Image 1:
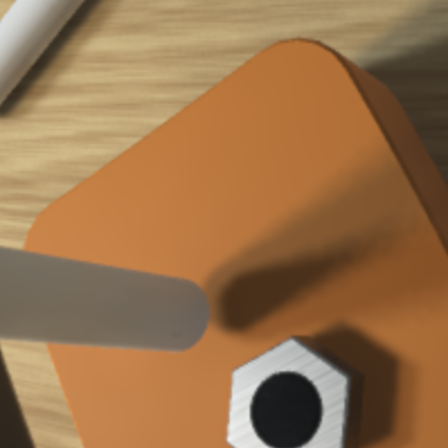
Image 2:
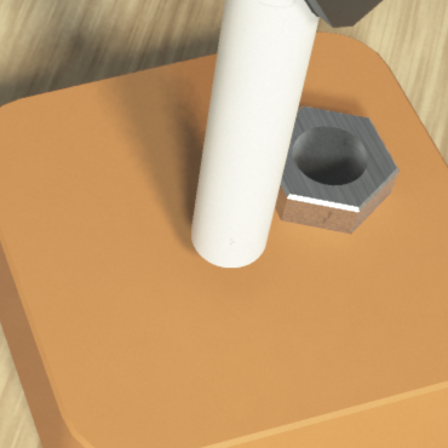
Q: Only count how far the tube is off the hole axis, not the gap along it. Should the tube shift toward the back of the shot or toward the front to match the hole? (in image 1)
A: Toward the front
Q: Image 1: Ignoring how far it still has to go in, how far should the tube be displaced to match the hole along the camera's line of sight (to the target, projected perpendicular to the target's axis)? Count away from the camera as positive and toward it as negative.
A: -16.7 mm
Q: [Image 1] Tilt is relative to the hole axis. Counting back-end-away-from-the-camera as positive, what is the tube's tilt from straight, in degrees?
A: 3 degrees
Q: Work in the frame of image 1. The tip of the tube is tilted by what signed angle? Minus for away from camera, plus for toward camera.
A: +3°
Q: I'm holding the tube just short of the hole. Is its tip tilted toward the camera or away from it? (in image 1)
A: Toward the camera.
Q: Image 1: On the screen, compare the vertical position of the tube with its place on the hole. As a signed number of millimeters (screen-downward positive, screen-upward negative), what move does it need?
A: +13.6 mm
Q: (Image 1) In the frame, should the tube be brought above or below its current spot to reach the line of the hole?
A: Below
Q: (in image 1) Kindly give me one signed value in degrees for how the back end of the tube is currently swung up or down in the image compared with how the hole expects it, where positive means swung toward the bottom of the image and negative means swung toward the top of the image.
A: -2°
